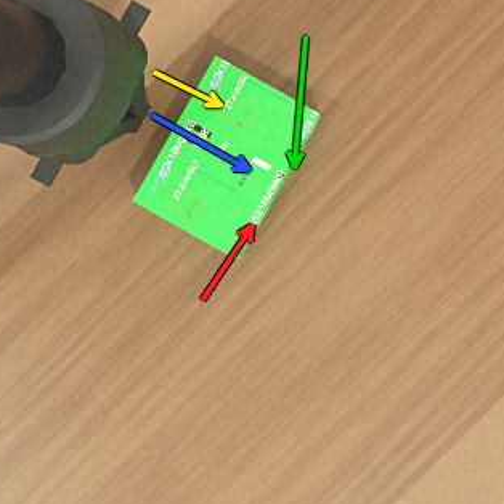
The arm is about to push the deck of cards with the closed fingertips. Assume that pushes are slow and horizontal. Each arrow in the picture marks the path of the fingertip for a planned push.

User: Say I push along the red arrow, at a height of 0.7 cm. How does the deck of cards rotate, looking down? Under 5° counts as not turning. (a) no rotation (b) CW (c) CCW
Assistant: c
